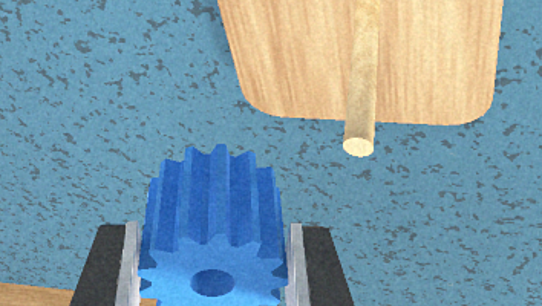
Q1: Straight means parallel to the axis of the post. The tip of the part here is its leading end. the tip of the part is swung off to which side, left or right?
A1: left
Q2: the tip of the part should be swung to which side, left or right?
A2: right
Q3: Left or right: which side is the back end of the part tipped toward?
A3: Right
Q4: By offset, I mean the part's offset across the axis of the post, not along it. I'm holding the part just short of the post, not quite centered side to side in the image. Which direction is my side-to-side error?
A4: Leftward.
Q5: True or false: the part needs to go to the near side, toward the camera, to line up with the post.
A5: False
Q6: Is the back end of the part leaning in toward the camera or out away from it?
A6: toward
